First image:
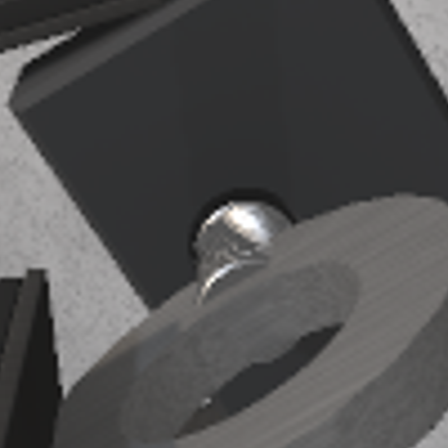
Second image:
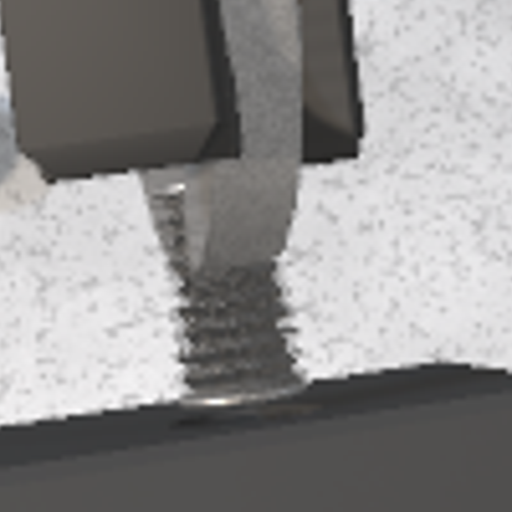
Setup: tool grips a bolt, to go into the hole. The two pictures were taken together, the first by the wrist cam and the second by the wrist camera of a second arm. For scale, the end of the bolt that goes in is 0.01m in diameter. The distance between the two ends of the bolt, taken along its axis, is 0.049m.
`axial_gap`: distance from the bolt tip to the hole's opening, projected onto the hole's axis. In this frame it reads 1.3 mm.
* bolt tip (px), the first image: [247, 248]
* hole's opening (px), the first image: [247, 243]
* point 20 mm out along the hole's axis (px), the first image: [254, 325]
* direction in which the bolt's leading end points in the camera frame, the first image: [-0.06, -0.34, 0.94]
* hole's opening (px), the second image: [246, 415]
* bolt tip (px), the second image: [243, 398]
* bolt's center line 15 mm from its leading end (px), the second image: [216, 192]
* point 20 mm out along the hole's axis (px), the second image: [210, 141]
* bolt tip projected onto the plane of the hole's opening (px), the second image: [246, 415]
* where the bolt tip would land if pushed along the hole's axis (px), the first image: [247, 243]
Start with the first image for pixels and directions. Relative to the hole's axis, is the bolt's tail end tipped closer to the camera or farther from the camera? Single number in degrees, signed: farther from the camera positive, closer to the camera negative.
0
